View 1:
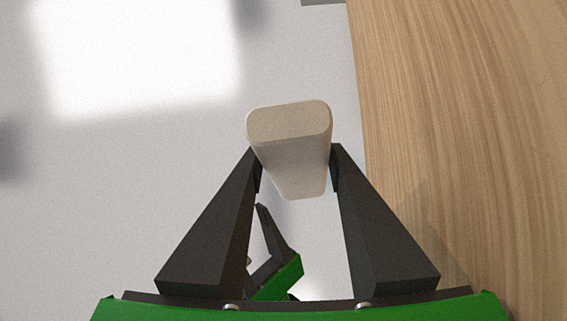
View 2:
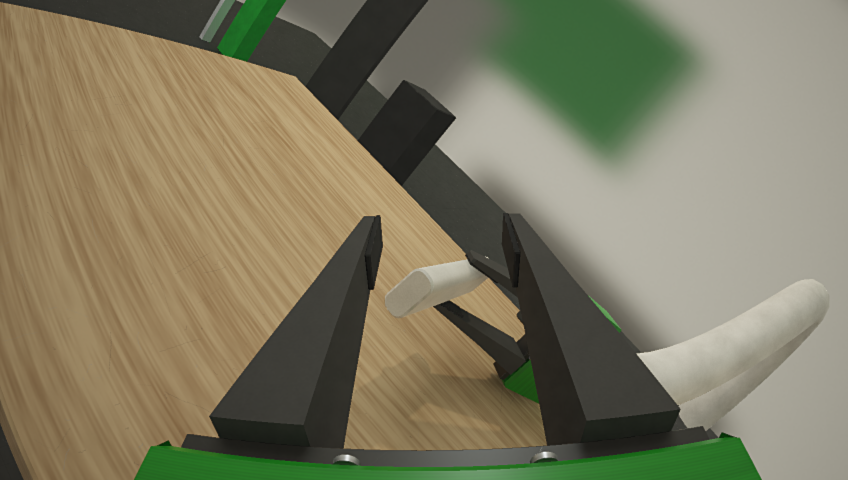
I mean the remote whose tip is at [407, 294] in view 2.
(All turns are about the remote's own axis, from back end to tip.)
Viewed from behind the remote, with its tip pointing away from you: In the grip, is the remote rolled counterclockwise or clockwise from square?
counterclockwise

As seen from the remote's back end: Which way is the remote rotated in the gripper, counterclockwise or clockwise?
counterclockwise
